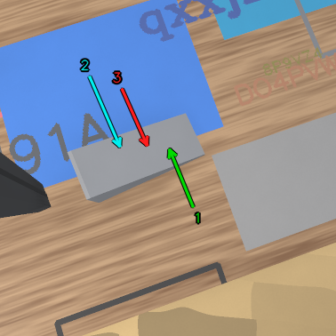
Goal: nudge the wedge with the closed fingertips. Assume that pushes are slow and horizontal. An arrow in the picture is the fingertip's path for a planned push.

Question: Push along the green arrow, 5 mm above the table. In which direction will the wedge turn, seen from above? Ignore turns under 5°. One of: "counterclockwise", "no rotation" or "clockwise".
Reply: counterclockwise
